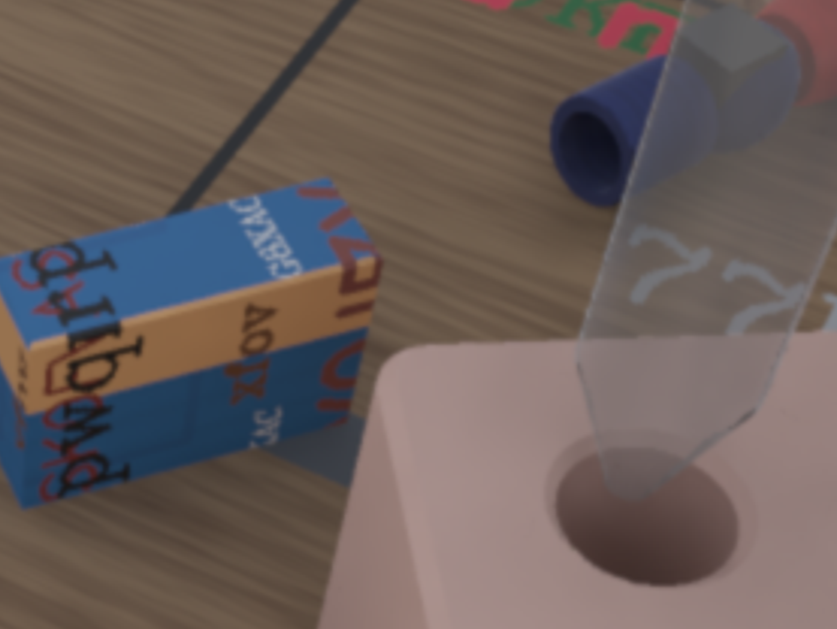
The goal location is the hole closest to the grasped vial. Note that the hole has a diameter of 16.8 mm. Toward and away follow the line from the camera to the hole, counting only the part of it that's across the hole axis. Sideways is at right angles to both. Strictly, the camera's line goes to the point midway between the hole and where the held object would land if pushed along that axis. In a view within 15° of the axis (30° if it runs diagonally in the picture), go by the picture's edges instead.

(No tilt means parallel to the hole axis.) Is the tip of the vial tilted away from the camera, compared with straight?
No
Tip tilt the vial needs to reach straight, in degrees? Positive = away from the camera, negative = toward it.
+2°
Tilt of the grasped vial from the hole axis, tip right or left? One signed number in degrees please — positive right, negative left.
1
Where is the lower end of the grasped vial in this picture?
(628, 484)
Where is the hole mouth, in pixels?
(650, 506)
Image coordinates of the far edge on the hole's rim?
(675, 445)
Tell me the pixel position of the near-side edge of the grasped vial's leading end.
(622, 498)
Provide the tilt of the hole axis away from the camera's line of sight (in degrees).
43°
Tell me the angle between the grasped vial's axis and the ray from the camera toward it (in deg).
46°
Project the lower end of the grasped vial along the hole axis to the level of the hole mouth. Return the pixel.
(620, 503)
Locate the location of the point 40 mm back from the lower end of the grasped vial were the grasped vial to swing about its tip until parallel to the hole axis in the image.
(767, 140)
